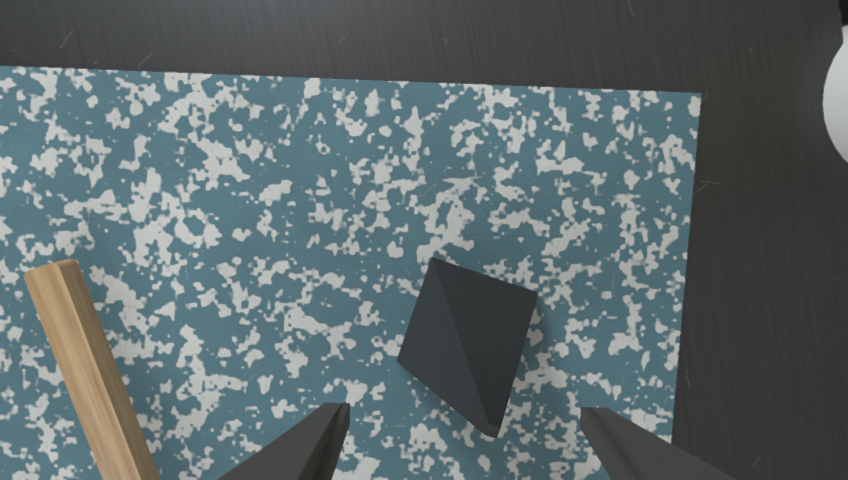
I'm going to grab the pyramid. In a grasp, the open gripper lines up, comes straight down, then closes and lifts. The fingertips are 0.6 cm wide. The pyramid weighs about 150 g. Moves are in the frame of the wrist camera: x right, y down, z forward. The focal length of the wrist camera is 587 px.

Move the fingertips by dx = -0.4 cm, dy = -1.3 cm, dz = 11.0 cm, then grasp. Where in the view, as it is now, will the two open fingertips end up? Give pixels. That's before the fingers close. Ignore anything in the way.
[372, 311] and [505, 313]

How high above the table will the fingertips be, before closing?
4.8 cm

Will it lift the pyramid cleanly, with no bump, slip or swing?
No.
